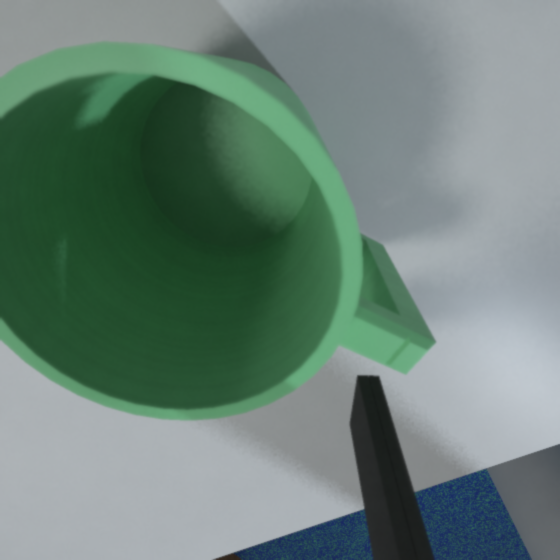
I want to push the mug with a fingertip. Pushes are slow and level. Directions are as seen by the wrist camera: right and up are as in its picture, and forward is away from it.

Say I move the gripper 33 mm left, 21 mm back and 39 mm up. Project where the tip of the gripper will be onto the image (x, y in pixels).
(262, 286)

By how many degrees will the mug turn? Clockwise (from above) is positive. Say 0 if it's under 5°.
0
